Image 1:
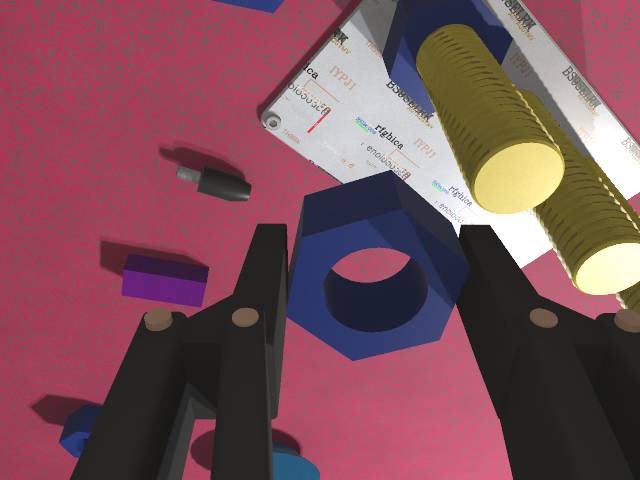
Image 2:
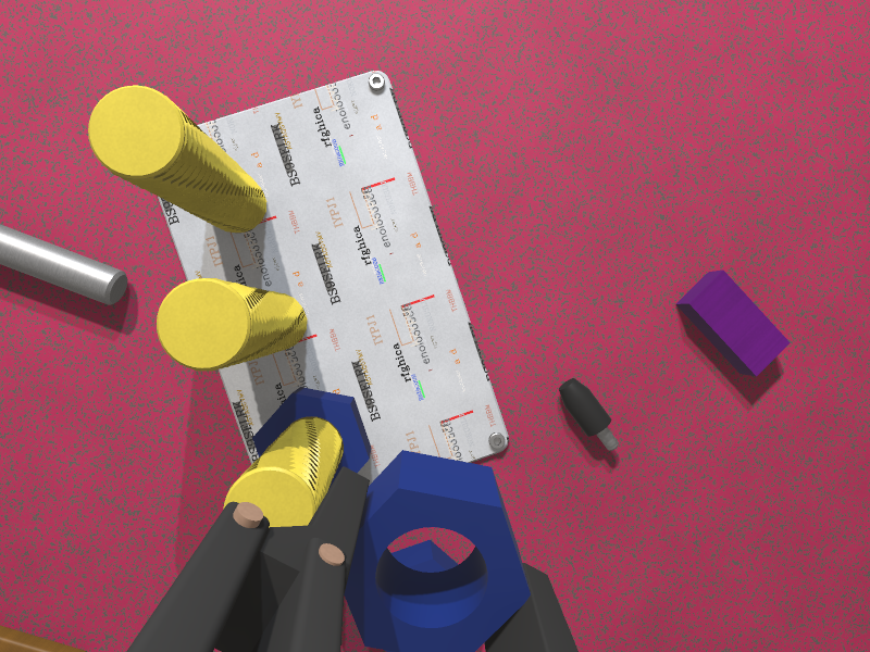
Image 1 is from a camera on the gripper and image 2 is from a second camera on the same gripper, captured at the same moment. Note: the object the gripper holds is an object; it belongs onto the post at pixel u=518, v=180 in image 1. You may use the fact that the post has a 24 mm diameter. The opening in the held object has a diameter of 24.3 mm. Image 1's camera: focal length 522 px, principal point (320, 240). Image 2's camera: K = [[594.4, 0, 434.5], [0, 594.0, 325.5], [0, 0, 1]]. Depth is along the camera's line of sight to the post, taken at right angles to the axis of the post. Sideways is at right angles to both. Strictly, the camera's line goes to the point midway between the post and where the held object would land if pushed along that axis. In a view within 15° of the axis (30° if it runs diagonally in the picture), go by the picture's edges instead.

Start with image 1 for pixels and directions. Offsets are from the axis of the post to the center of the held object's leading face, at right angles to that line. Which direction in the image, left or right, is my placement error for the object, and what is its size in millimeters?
Left, 40.7 mm
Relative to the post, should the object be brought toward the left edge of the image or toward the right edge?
It should be brought toward the right edge.
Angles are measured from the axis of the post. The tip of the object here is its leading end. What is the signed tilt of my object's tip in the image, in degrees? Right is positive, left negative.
-1.8°
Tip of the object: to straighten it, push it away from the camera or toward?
Toward
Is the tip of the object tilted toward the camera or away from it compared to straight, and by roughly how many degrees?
Away from the camera, 10.7°
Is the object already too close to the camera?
No
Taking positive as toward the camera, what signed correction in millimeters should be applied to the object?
+1.2 mm
